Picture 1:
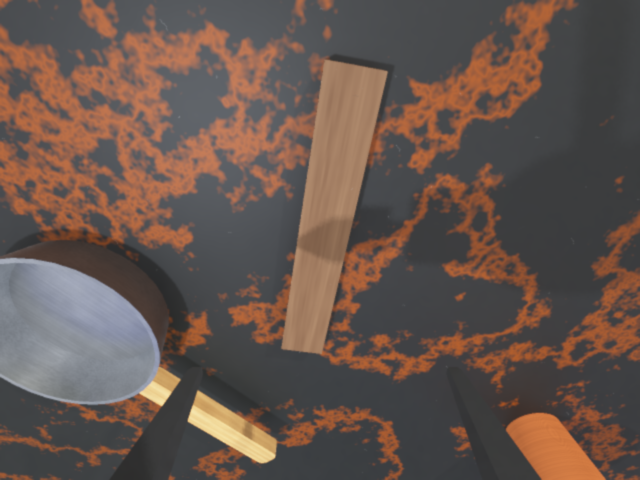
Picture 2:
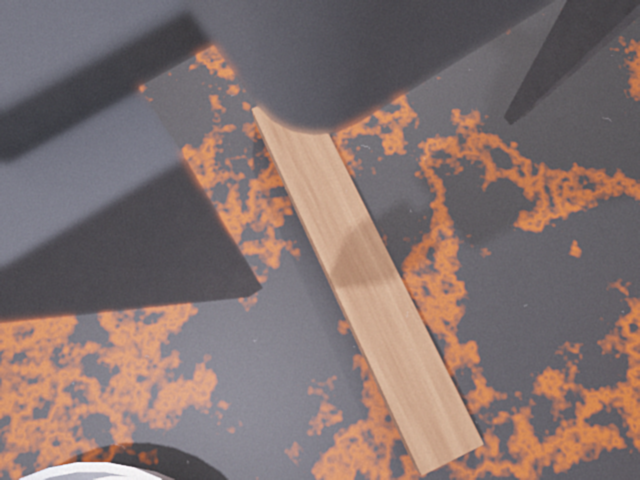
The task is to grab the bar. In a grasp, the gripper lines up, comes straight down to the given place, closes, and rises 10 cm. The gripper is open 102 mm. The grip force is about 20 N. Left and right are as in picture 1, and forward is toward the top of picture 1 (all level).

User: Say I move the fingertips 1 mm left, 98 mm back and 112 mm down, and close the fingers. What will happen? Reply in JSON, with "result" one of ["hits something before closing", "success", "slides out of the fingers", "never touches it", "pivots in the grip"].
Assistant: {"result": "success"}

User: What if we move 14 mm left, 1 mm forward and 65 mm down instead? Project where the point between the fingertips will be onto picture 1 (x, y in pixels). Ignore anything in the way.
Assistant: (300, 276)

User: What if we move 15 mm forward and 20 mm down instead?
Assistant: (324, 310)

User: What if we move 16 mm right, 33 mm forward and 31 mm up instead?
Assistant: (380, 381)

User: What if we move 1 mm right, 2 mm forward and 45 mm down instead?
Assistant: (326, 296)
